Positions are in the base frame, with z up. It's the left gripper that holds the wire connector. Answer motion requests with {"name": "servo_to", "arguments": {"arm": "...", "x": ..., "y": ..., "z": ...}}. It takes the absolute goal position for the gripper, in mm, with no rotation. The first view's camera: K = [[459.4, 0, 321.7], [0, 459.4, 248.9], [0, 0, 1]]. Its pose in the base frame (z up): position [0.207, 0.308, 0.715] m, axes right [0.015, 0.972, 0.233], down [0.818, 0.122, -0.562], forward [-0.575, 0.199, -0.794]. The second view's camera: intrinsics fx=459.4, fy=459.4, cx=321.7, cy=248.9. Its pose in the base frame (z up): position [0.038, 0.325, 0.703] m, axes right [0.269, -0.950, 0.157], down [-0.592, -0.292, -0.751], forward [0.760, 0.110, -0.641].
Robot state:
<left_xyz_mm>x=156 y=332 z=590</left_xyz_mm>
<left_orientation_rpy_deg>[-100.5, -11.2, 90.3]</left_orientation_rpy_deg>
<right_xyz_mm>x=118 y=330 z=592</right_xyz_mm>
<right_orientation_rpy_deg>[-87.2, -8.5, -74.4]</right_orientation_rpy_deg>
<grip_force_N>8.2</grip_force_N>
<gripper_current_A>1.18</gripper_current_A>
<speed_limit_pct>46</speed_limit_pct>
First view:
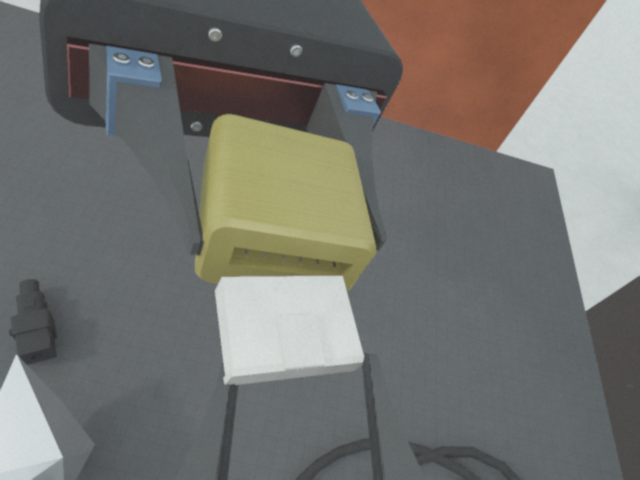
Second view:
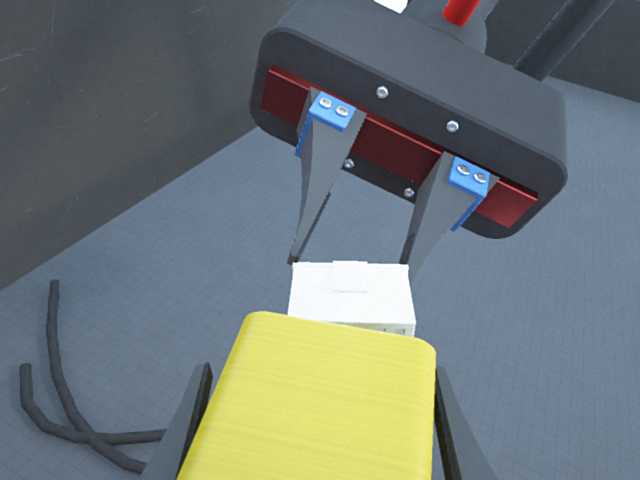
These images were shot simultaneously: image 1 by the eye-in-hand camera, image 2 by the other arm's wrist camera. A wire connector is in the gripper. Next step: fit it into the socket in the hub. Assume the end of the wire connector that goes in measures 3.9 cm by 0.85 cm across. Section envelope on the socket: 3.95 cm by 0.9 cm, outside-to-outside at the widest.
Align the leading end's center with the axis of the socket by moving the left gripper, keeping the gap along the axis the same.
{"name": "servo_to", "arguments": {"arm": "left", "x": 156, "y": 336, "z": 589}}
